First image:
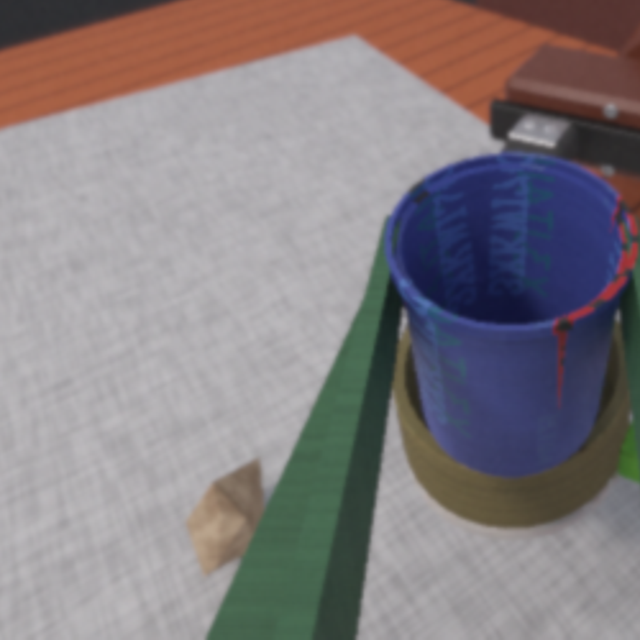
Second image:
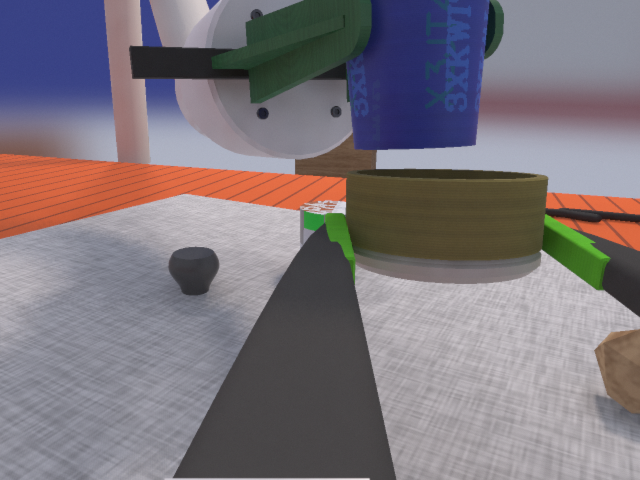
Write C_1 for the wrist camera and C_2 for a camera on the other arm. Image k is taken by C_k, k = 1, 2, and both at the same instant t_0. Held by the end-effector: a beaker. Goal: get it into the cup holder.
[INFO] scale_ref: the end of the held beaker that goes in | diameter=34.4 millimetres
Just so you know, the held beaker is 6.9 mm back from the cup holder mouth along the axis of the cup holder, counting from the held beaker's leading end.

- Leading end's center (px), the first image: (510,392)
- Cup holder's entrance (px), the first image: (511,358)
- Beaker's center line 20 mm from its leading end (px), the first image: (511,321)
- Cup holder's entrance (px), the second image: (443,173)
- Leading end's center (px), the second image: (413,146)
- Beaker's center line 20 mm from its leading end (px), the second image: (413,74)
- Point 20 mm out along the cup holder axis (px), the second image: (447,96)
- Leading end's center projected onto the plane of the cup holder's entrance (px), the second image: (412,170)
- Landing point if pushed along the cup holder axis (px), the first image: (512,415)
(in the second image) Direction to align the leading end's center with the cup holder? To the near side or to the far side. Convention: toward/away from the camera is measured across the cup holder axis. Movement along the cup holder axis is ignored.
Near side
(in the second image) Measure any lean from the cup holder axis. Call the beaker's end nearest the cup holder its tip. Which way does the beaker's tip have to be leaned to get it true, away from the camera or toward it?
Toward
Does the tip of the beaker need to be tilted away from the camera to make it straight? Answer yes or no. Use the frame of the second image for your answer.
no
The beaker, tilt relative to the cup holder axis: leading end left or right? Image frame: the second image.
Right
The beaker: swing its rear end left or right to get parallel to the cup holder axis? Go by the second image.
Right
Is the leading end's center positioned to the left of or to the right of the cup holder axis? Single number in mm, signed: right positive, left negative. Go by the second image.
-8
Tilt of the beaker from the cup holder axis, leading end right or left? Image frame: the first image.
Left
